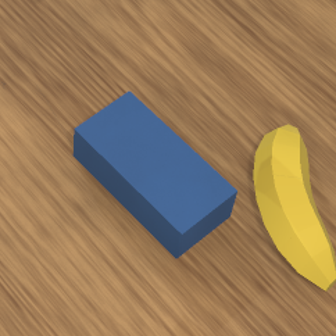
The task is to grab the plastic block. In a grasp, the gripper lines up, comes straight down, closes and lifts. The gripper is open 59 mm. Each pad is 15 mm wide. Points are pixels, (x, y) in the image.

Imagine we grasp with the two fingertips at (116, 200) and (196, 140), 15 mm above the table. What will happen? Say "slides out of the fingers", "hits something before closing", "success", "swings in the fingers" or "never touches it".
success
